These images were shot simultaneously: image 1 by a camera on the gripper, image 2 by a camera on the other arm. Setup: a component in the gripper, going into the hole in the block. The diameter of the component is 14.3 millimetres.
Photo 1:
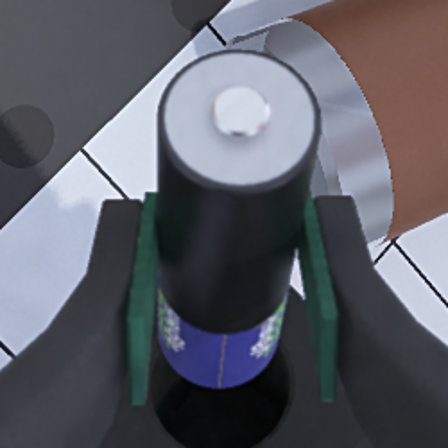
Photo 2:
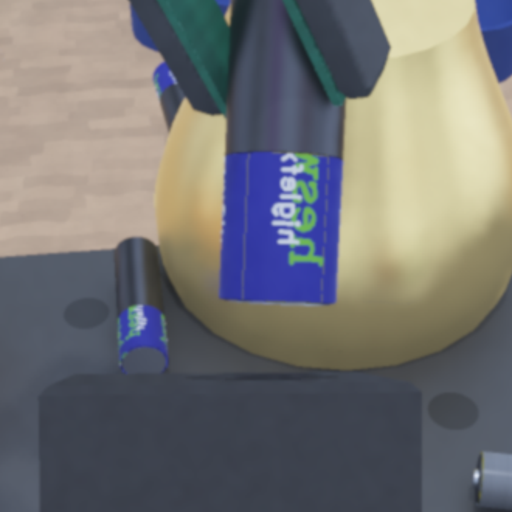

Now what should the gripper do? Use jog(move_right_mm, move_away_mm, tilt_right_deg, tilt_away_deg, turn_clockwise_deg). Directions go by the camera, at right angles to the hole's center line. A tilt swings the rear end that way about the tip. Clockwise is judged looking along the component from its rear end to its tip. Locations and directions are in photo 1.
jog(-0.5, -3.2, -4, 1, 0)
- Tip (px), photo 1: (218, 328)
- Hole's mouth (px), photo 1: (220, 381)
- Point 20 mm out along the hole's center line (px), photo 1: (213, 318)
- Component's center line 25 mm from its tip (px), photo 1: (227, 239)
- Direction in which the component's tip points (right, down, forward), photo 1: [-0.06, 0.60, 0.80]
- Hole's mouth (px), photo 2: (261, 377)
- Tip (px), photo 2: (277, 302)
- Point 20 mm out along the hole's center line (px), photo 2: (260, 209)
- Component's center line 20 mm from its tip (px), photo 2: (284, 135)
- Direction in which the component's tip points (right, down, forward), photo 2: [-0.04, 0.99, 0.10]
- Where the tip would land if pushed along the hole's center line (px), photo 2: (277, 376)
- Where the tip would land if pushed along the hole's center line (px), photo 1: (221, 356)
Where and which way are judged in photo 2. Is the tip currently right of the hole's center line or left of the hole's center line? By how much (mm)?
Right, 2.0 mm
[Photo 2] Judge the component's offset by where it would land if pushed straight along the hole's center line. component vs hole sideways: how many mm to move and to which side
2.0 mm, left
